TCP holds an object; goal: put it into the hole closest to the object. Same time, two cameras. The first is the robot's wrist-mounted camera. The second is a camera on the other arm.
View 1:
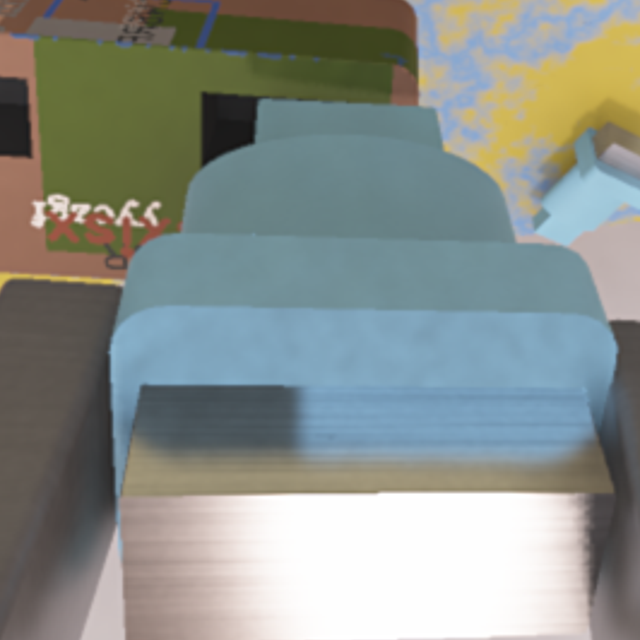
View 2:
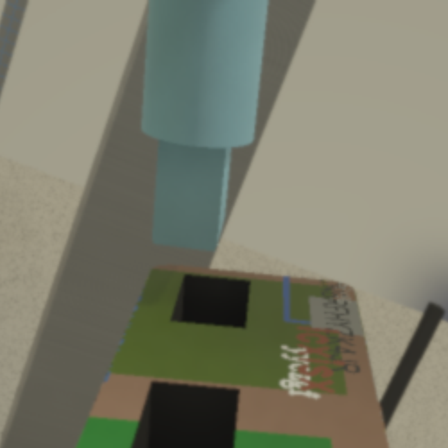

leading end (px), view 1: [345, 136]
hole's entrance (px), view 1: [290, 138]
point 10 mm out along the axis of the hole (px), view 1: [283, 177]
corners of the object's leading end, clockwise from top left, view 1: [263, 98], [431, 106], [424, 172], [261, 166]
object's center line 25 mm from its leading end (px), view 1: [352, 257]
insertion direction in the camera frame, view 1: [-0.07, -0.47, 0.88]
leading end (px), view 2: [190, 234]
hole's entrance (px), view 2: [213, 299]
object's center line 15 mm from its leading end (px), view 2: [198, 129]
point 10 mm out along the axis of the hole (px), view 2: [217, 232]
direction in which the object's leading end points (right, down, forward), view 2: [-0.13, 0.91, 0.39]
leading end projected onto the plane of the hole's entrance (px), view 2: [187, 282]
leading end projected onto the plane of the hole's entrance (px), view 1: [348, 109]
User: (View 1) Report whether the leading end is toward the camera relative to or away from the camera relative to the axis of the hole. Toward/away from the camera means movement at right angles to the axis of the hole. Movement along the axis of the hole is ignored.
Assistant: toward
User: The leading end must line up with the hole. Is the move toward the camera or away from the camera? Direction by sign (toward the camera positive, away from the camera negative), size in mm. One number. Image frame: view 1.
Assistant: -4.8
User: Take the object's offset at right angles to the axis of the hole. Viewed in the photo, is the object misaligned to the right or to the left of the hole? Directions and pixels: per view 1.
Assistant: Right
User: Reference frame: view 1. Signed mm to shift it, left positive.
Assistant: 6.3 mm
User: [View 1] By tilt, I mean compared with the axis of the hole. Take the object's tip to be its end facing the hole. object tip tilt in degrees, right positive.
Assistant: -3.9
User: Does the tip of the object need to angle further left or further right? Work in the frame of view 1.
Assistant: Further right
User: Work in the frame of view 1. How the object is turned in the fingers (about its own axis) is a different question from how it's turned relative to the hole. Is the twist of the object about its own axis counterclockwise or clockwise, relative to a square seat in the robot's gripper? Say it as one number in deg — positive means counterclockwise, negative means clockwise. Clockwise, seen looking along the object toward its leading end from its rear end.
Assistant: -0.1
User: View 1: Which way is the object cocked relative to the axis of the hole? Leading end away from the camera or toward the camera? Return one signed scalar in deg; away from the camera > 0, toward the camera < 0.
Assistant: -1.0
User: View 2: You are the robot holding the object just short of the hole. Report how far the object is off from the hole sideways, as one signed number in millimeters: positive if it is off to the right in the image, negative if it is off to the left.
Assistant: -4.0 mm
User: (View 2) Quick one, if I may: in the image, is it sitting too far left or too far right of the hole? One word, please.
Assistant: left
